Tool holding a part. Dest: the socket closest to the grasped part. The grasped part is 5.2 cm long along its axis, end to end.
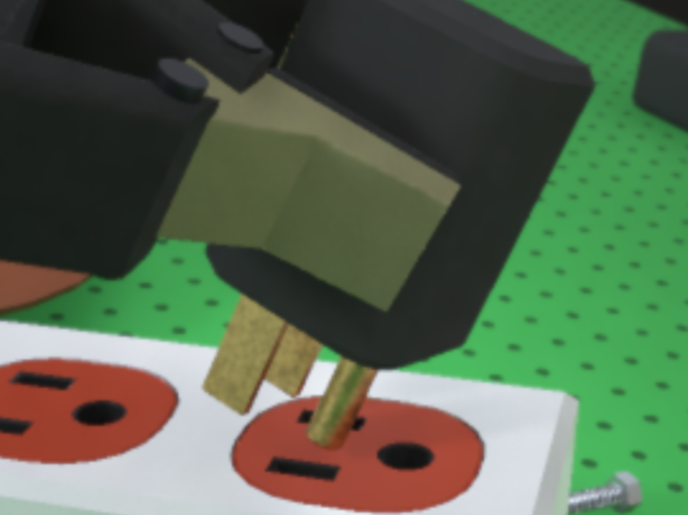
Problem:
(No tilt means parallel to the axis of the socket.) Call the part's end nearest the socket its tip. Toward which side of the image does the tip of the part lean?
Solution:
Left
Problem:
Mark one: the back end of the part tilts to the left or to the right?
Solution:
right
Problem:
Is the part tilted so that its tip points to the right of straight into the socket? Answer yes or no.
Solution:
no
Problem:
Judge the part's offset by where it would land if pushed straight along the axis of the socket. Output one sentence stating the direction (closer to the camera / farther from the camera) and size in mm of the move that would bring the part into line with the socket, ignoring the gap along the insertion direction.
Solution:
Move it 1 mm closer to the camera.
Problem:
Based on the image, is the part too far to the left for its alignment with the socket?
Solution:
Yes
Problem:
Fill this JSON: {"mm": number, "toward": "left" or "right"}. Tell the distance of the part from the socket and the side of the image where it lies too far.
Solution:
{"mm": 9, "toward": "left"}
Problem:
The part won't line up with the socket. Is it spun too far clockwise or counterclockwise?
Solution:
It's spun 15° too far clockwise.
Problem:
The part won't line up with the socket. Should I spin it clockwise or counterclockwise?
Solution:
Spin it 15° counterclockwise.
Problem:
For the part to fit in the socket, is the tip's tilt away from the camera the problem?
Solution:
No
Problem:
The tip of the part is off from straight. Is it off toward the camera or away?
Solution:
toward
